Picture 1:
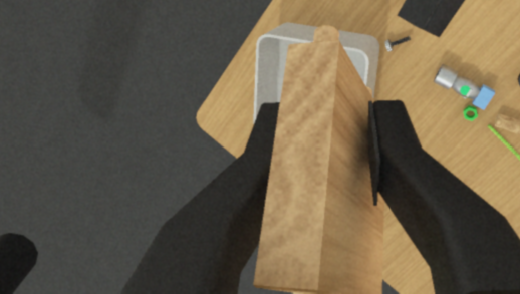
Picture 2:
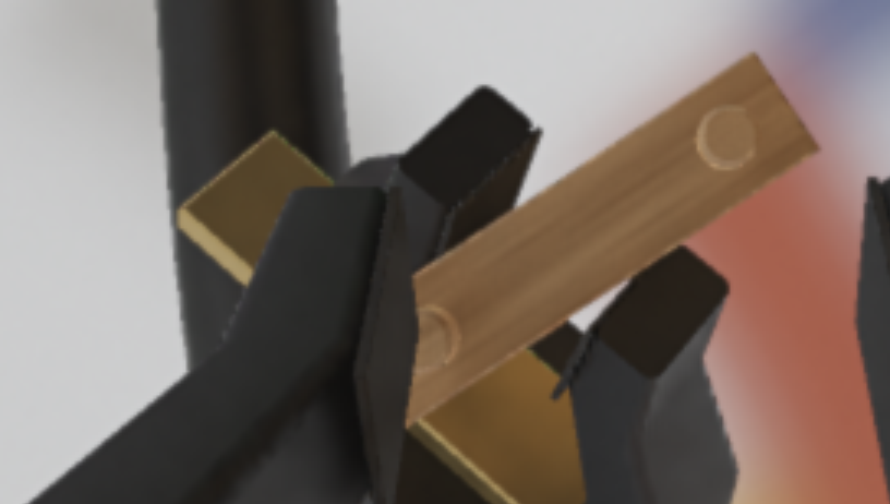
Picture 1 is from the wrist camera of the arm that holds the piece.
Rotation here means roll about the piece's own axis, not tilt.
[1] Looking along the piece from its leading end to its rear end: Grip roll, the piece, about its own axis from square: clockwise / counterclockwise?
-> clockwise
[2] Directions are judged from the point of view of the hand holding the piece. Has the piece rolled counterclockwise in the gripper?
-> yes
